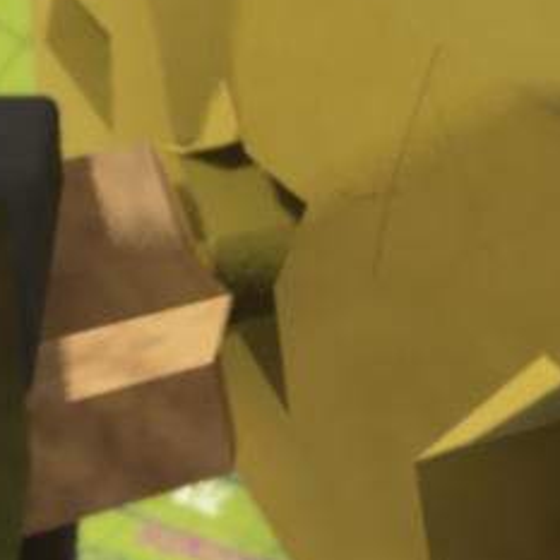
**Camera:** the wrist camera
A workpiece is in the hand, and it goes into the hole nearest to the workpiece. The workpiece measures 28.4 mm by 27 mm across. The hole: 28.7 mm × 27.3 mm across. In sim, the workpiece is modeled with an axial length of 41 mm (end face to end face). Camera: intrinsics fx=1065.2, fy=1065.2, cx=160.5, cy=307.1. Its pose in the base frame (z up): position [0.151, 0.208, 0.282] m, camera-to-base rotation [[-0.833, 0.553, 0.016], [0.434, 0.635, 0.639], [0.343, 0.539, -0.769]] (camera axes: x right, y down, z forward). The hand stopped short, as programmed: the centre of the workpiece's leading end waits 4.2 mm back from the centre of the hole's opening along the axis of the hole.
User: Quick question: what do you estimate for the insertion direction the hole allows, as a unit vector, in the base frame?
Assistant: [-0.89, 0.46, 0.00]
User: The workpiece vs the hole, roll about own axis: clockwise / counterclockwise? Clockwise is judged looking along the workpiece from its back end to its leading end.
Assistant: Counterclockwise
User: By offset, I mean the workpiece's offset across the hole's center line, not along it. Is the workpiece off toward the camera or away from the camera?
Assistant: away from the camera
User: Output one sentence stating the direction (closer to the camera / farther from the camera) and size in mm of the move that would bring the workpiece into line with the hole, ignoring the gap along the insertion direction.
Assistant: Move it 2.0 mm closer to the camera.
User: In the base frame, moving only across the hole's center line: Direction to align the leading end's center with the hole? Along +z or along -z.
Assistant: -z
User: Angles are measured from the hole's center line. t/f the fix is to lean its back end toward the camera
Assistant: true
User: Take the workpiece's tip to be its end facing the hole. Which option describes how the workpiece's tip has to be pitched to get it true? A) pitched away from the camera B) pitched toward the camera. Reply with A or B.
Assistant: A
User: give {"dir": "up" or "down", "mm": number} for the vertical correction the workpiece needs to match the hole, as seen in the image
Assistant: {"dir": "up", "mm": 5.9}
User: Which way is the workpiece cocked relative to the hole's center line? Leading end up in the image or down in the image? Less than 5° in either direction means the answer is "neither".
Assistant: neither
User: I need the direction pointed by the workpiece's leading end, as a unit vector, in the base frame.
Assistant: [-0.91, 0.41, 0.00]
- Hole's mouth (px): (228, 231)
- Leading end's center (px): (189, 308)
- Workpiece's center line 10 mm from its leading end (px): (79, 336)
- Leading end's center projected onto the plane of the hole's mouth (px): (233, 298)
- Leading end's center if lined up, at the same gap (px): (182, 240)
